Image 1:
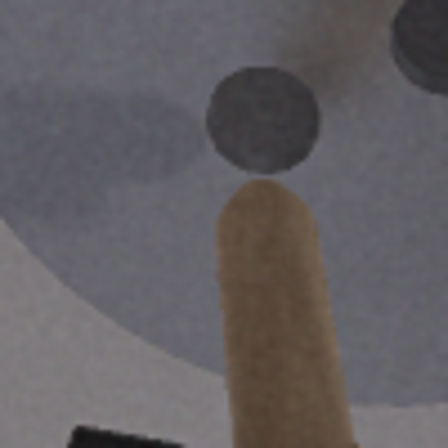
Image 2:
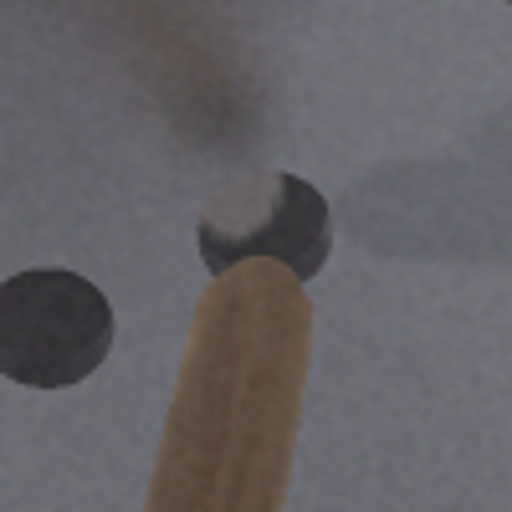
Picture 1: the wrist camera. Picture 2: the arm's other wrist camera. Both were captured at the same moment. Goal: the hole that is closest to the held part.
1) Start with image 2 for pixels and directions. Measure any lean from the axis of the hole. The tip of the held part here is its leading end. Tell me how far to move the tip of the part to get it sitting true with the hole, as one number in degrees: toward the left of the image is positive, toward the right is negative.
9°
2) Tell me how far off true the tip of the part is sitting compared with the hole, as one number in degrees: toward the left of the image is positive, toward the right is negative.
-9°
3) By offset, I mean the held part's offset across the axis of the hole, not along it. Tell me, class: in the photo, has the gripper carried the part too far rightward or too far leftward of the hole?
It has carried it too far leftward.
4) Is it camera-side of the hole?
Yes.
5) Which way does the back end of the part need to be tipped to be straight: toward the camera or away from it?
The back end needs to be tipped away from the camera.
